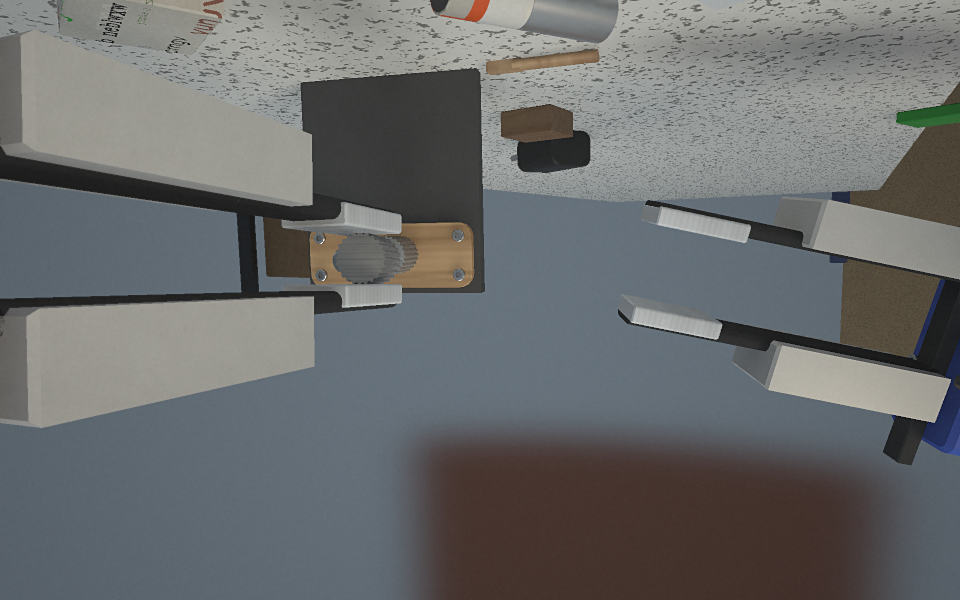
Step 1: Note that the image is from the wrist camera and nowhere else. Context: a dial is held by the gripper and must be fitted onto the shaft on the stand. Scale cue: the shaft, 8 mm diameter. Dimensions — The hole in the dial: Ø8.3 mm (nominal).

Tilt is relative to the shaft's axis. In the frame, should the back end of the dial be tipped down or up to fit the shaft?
down
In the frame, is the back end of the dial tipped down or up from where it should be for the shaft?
up
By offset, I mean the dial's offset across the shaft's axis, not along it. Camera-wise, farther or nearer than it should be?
Nearer
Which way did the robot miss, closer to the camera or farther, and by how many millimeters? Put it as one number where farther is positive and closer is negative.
-12.9 mm
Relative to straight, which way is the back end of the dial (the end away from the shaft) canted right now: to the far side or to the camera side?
Camera side
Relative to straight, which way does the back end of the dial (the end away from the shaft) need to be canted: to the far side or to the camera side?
Far side
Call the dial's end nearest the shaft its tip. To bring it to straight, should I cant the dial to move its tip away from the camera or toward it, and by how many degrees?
Tip toward the camera, 5°
